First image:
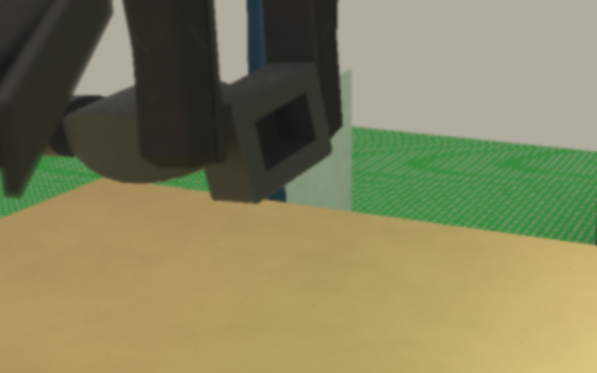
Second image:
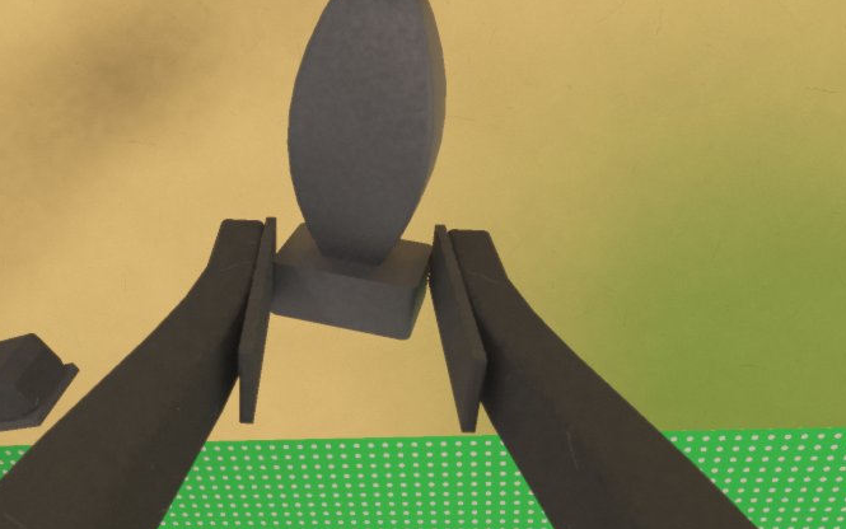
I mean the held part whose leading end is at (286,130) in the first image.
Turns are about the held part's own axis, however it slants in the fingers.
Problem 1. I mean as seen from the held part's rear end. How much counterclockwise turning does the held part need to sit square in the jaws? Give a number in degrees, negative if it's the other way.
14.5
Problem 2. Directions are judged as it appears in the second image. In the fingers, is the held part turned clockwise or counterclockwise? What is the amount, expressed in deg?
14.5° clockwise
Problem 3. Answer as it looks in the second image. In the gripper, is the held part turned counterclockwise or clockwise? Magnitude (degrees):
14.5° clockwise
